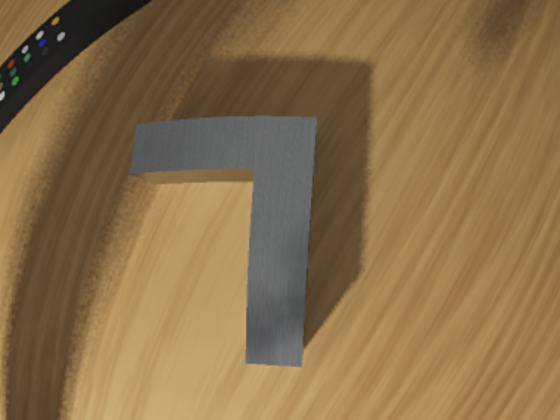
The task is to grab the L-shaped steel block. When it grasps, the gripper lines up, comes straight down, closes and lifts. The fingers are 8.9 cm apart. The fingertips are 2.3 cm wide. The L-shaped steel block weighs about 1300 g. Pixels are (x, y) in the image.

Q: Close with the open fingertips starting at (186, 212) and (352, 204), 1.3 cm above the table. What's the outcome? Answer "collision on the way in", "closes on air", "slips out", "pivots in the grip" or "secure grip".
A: secure grip
